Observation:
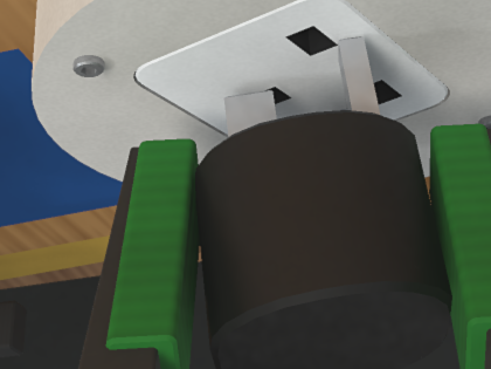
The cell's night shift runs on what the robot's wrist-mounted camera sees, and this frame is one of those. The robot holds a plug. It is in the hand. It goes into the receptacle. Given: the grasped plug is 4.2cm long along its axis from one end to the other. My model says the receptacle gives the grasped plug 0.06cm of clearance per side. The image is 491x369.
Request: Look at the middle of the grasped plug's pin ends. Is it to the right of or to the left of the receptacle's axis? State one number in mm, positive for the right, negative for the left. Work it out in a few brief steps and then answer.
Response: Leading end at (293, 91), receptacle at (298, 86)
Gap along the axis ≈ 1.4 mm
Pushed straight in, it lands at (293, 84)
Its miss has a component of 4.8 px to the left
Scale that way ≈ 6.0 px/mm
Offset = 4.8 / 6.0 = 0.8 mm
Answer: -0.8
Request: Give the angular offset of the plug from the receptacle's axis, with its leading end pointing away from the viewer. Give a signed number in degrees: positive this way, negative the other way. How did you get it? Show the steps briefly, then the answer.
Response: If it were straight, the plug would be seen about 61° from end-on
It's seen about 60° from end-on
Its rear end leans 61 - 60 = 1° toward the viewer, so its leading end points away from the viewer
Answer: 1
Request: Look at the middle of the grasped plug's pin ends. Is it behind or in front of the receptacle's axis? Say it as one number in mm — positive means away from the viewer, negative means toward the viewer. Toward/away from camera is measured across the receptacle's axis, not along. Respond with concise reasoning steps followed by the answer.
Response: Leading end at (293, 91), receptacle at (298, 86)
Gap along the axis ≈ 1.4 mm
Pushed straight in, it lands at (293, 84)
Its miss has a component of 3.2 px toward the viewer
Scale that way ≈ 2.92 px/mm
Offset = 3.2 / 2.92 = 1.1 mm
Answer: -1.1
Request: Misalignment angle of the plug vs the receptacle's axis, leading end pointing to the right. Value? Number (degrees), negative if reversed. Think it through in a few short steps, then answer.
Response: Leading end at (293, 91)
30 mm back along its center line: (321, 263)
If it were straight, that would be at (308, 267)
The difference has a component of 13.3 px to the right
At about 6.68 px/mm, that's 13.3 / 6.68 = 2.0 mm
Its rear end leans asin(2.0 / 30) = 4° that way, so its leading end points to the left
Answer: -4
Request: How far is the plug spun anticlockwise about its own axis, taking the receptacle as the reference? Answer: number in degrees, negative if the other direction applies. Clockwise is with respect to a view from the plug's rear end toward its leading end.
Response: -30
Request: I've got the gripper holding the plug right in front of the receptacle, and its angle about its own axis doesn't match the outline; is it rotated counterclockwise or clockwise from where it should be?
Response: It's rotated 30° clockwise from where it should be.
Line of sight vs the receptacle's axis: 61°
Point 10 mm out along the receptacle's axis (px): (303, 141)
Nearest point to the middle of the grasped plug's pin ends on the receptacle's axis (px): (298, 93)
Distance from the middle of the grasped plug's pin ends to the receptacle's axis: 1.3 mm
